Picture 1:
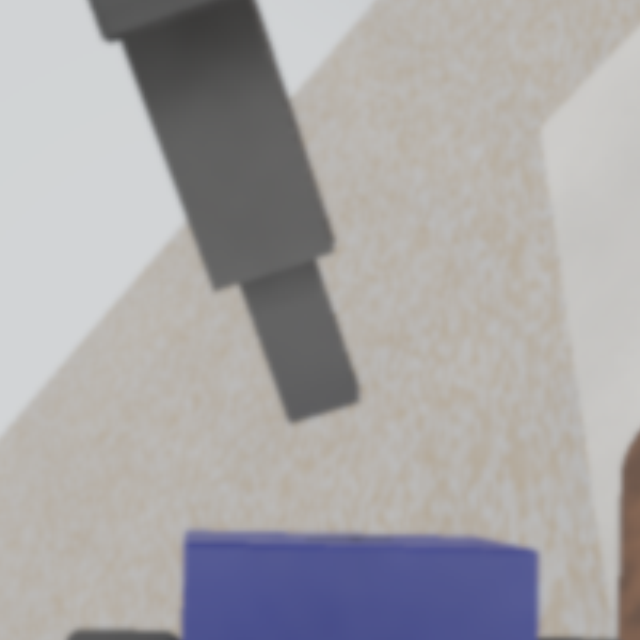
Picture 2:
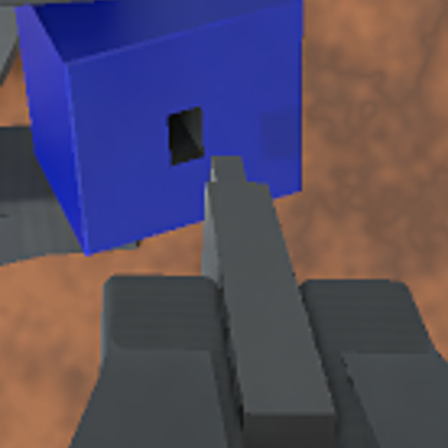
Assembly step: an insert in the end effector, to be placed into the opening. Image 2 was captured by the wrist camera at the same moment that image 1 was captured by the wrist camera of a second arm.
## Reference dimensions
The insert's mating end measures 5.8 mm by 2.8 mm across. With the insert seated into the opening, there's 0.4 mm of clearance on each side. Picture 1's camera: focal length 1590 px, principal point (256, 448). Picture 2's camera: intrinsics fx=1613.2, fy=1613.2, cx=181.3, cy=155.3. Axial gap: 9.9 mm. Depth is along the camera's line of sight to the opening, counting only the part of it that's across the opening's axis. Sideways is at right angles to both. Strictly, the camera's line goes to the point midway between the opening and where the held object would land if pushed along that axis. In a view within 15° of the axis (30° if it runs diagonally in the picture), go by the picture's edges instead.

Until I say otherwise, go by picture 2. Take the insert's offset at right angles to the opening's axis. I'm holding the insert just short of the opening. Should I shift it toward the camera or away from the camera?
I should shift it away from the camera.
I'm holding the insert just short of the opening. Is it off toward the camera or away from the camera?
It's off toward the camera.
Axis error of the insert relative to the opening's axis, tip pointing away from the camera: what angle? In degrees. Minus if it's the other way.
26
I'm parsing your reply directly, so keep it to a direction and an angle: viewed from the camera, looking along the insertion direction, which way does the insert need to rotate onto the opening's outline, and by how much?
counterclockwise 10°
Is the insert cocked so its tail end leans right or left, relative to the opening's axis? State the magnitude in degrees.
Left, 7 deg
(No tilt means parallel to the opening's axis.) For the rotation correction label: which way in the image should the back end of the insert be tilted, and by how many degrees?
Right, 7°
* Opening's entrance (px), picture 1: (348, 539)
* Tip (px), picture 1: (325, 408)
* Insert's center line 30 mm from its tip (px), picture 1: (191, 25)
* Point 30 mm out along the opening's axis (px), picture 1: (356, 147)
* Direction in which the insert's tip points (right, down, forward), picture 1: [0.33, 0.90, 0.28]
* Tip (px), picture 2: (224, 184)
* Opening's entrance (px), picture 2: (186, 136)
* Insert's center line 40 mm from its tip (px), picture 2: (265, 389)
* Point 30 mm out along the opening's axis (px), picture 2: (316, 347)
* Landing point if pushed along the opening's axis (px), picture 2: (184, 121)
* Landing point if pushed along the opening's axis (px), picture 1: (322, 538)
